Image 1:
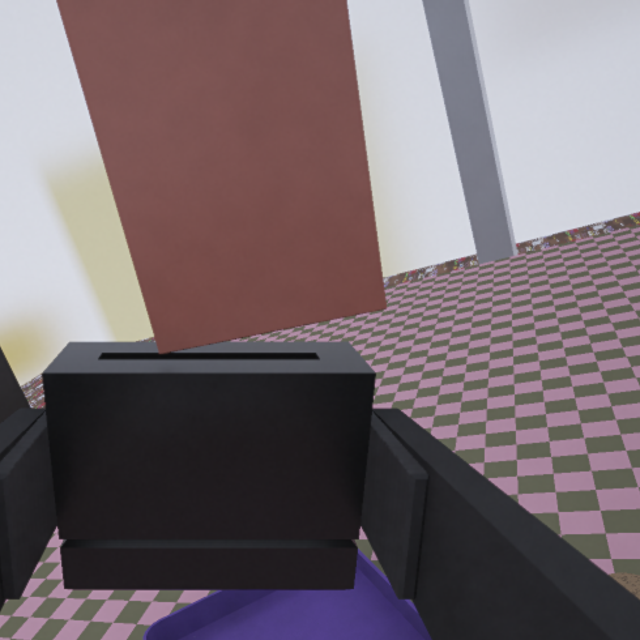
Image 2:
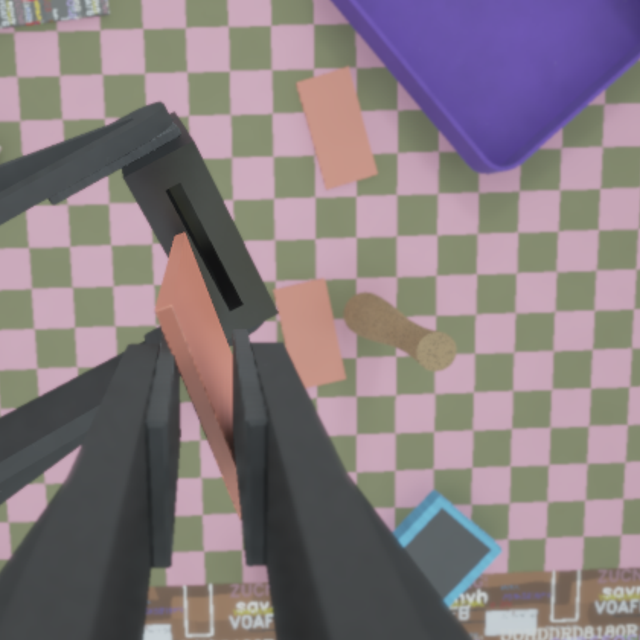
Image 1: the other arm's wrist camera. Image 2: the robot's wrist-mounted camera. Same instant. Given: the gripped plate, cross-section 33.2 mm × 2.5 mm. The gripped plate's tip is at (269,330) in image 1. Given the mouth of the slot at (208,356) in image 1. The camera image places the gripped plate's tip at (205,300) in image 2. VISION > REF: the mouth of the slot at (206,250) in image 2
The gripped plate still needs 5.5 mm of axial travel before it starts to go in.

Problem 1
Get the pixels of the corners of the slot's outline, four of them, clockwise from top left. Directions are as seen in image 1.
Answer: (101,352), (316,352), (320,359), (97,359)
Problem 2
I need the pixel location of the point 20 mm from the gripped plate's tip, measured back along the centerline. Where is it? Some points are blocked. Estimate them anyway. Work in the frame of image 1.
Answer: (239,189)
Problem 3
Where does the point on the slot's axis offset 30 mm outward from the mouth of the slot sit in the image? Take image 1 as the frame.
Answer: (208,150)
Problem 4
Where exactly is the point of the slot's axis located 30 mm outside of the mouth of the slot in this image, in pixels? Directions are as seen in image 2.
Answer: (229,304)
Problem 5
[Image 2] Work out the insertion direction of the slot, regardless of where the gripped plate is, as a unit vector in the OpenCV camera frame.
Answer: [-0.16, -0.44, 0.88]
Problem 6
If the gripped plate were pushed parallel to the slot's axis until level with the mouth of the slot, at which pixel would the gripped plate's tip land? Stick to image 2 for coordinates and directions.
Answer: (202,290)
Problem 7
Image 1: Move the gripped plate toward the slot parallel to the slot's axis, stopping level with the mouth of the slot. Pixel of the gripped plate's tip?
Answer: (267,366)
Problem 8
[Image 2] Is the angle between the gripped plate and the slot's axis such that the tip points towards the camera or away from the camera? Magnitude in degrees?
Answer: 13° away
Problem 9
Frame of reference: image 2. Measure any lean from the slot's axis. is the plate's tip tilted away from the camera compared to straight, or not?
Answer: yes
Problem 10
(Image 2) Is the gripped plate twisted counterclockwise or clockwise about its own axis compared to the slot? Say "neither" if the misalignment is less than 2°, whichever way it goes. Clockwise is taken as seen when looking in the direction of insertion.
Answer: clockwise
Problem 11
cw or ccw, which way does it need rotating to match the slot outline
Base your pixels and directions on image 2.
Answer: ccw
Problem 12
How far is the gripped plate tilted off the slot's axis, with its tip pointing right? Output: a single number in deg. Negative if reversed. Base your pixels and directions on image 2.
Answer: 4
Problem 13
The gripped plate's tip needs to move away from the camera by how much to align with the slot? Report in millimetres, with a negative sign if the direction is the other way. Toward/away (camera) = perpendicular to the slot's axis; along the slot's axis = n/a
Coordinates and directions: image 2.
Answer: -9.3
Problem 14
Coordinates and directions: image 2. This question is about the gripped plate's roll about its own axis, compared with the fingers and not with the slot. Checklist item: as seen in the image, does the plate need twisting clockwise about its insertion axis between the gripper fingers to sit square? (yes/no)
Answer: Yes
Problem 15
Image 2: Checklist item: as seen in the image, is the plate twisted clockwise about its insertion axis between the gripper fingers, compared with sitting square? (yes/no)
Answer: No
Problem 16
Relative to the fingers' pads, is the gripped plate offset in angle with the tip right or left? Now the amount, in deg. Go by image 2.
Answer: 0°
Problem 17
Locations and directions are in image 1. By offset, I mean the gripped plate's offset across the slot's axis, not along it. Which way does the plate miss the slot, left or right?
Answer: right
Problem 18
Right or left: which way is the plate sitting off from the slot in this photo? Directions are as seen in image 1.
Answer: right
